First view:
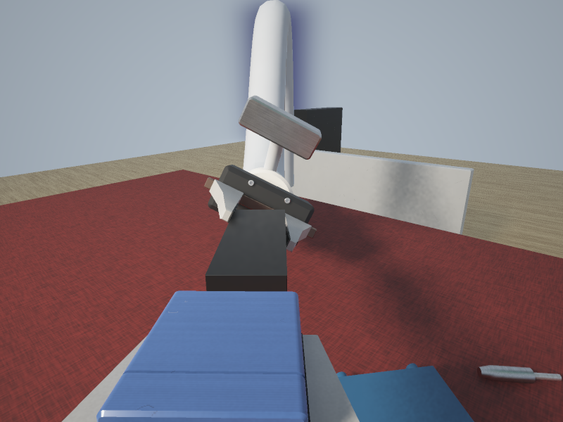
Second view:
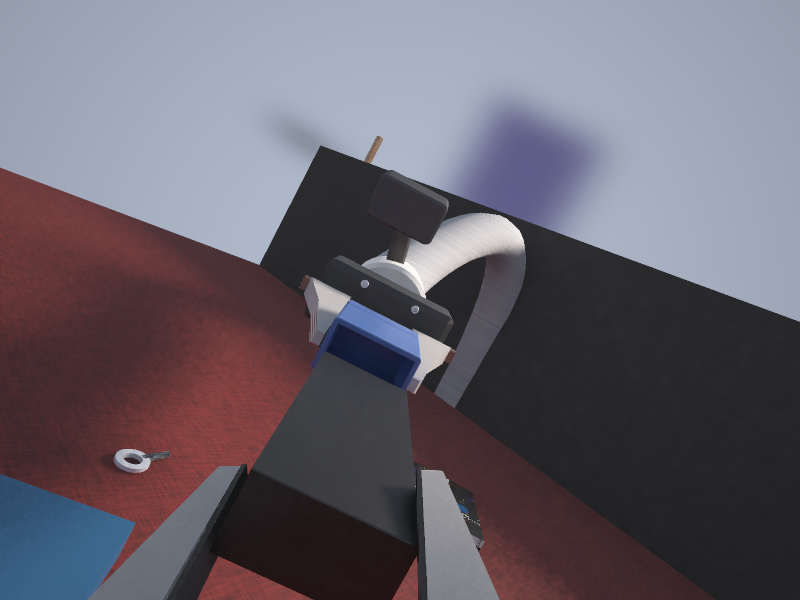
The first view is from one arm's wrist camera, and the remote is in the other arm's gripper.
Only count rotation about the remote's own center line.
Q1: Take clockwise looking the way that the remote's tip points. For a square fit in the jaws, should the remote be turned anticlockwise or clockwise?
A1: Anticlockwise
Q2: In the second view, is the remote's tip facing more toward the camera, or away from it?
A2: Away
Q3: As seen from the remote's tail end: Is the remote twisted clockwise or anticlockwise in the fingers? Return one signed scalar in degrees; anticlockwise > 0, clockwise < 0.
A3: -26
